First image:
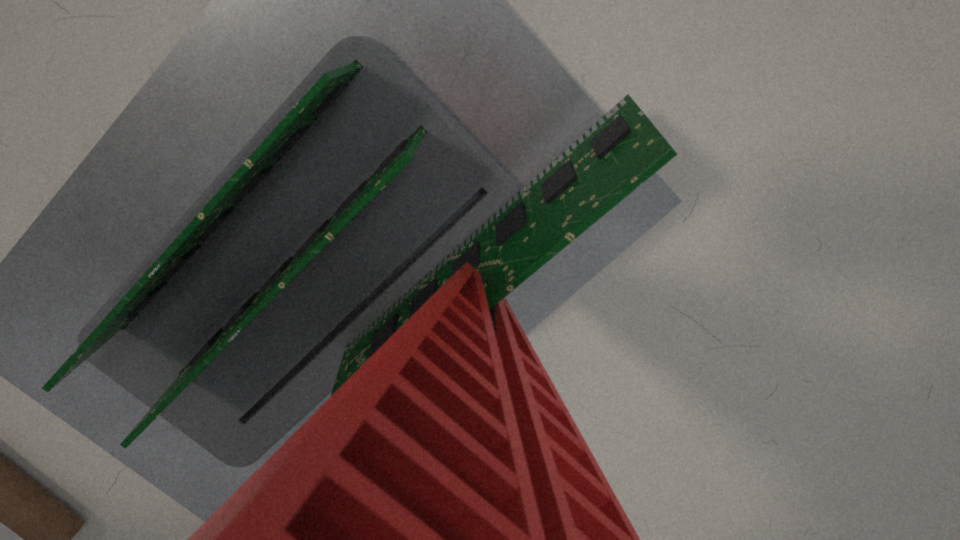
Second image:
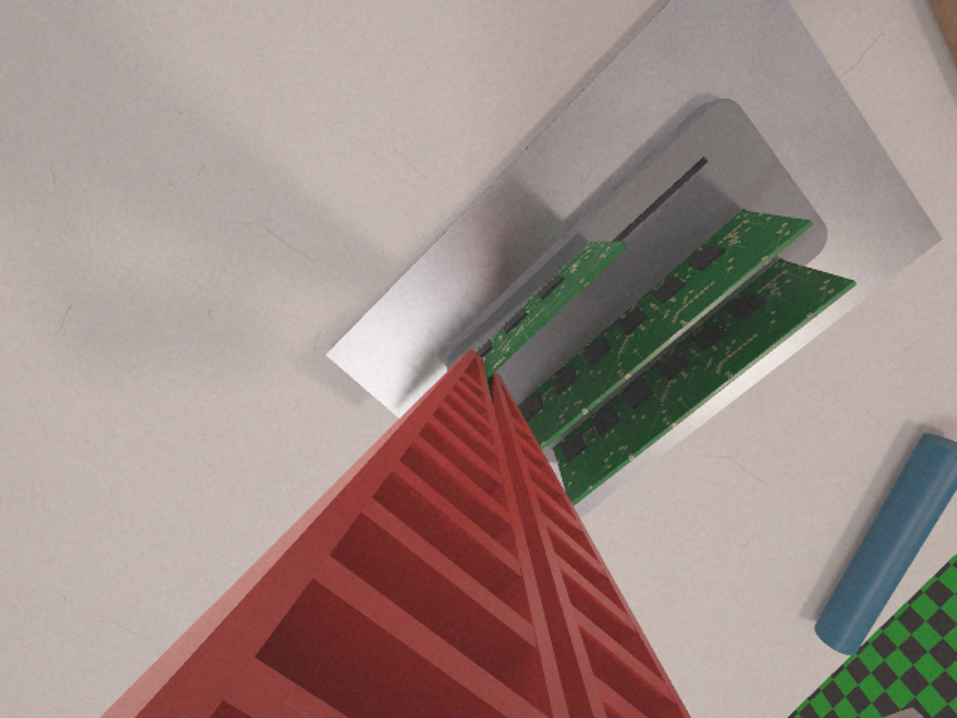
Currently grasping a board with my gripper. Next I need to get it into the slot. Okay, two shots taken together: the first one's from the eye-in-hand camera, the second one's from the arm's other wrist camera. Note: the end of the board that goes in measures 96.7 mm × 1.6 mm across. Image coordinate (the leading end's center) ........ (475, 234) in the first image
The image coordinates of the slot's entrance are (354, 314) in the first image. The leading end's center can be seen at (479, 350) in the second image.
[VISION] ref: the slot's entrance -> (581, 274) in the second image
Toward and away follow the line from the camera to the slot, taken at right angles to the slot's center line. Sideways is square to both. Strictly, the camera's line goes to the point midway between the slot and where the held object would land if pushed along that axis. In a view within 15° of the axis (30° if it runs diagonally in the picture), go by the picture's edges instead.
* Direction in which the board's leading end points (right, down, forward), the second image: [0.00, -0.22, 0.98]

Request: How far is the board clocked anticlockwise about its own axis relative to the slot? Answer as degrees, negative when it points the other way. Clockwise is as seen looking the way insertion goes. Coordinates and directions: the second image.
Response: 0

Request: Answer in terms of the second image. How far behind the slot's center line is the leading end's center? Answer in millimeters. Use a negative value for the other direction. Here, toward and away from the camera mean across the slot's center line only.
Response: 9.5

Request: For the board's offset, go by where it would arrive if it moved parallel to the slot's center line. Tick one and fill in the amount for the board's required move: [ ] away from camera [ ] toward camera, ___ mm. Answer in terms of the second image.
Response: Toward camera, 9.5 mm

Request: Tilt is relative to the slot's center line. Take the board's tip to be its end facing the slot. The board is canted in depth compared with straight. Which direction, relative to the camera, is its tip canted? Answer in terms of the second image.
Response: Away from the camera
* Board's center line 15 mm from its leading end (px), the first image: (474, 262)
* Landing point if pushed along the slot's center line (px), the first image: (475, 229)
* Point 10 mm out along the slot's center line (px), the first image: (347, 331)

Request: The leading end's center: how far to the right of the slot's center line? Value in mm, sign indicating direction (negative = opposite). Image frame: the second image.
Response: -39.1

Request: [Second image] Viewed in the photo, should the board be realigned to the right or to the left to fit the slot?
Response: Right
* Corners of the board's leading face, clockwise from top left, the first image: (352, 340), (619, 101), (623, 106), (356, 343)
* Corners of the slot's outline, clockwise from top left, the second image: (474, 367), (698, 161), (702, 167), (478, 371)
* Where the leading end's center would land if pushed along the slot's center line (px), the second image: (479, 345)
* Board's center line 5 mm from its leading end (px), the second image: (479, 353)

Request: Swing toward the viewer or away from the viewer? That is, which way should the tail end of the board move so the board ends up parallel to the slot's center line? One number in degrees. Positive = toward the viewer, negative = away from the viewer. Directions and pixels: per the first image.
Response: 7

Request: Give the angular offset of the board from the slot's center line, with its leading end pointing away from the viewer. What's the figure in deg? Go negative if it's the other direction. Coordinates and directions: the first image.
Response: -7

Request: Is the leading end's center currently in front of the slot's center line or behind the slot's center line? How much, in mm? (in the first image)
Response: In front, 32.1 mm

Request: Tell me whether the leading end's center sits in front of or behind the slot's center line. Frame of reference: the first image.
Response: In front
